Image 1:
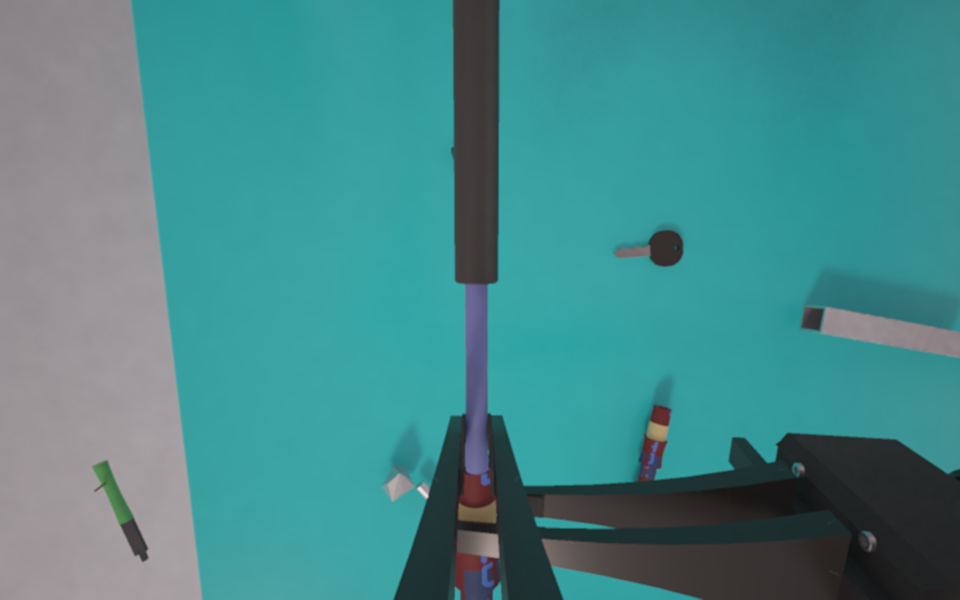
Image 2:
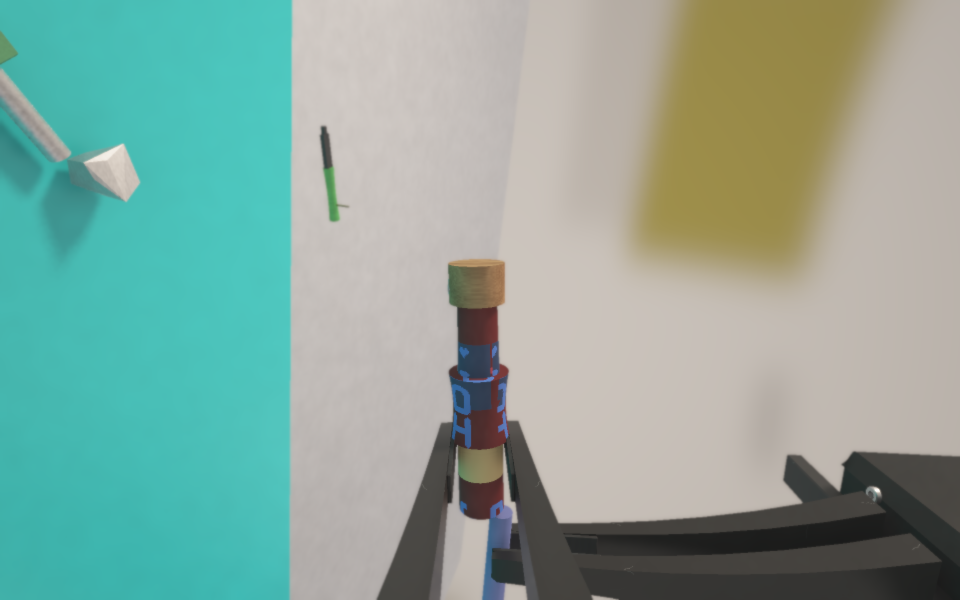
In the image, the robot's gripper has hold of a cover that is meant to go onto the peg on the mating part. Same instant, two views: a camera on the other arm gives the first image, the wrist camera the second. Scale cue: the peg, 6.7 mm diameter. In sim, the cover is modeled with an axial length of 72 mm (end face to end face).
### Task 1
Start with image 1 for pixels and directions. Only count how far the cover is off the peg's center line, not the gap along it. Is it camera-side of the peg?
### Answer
No.
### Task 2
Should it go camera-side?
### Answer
Yes.
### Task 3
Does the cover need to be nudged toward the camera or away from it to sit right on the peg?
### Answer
Toward it
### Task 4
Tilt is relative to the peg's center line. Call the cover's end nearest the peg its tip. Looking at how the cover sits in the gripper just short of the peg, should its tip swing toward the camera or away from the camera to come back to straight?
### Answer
Its tip should swing 5.5° away from the camera.
